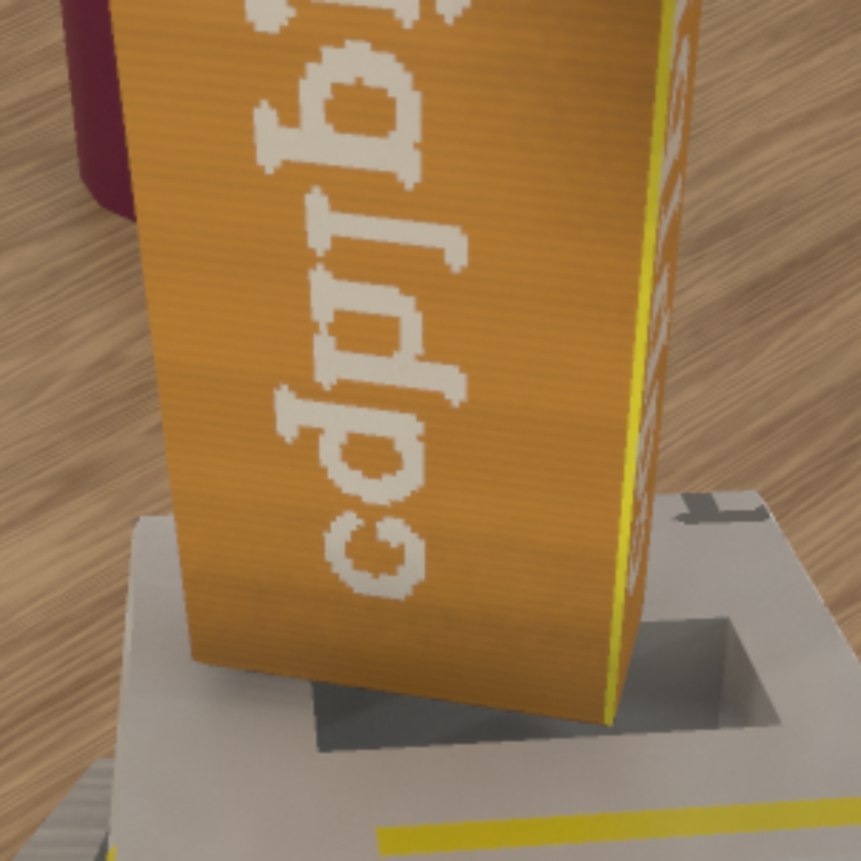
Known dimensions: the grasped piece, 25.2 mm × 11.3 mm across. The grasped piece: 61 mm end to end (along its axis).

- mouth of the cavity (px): (536, 680)
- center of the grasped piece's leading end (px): (422, 644)
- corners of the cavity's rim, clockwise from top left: (307, 638), (729, 617), (782, 725), (317, 752)
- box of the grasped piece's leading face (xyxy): [207, 571, 629, 725]
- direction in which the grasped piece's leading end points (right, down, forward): [-0.02, 0.72, 0.69]
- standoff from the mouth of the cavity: 1.2 mm
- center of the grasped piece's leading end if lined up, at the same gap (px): (537, 663)
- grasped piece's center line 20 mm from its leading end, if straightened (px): (419, 319)
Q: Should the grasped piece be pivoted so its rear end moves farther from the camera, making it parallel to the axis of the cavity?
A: yes
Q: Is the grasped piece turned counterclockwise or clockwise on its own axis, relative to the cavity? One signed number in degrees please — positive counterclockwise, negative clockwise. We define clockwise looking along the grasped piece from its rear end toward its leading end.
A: -20
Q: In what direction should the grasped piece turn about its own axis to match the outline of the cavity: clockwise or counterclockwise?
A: counterclockwise
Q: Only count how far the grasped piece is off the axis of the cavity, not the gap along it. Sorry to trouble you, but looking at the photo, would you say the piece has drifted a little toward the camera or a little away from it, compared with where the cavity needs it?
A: away
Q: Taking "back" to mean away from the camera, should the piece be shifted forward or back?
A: forward
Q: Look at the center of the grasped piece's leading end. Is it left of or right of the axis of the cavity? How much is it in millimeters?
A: 6.9 mm left
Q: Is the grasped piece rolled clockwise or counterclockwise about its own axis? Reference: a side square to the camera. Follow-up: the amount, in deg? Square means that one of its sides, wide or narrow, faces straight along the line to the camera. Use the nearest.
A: 14 degrees clockwise
